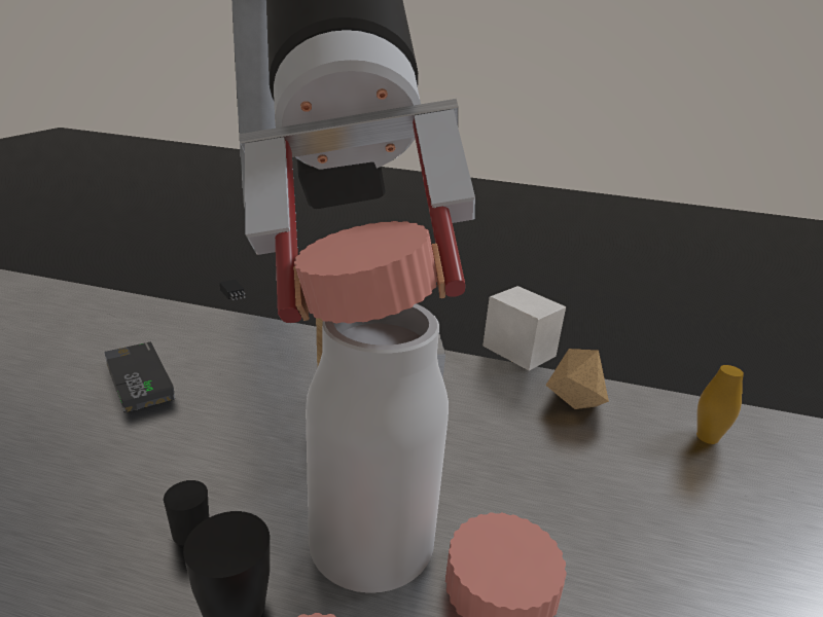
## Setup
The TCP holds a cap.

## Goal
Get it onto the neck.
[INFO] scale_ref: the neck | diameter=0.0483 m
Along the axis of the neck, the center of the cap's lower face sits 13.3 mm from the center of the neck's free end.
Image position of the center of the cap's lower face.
(372, 290)
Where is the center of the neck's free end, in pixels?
(381, 321)
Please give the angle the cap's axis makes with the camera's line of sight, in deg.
67 deg
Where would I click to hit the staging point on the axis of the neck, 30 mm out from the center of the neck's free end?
(384, 253)
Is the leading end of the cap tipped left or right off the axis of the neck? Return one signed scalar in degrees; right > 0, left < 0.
14
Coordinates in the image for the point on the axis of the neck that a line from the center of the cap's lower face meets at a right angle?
(382, 291)
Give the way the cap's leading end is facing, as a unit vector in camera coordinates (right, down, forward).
[0.19, 0.88, 0.44]
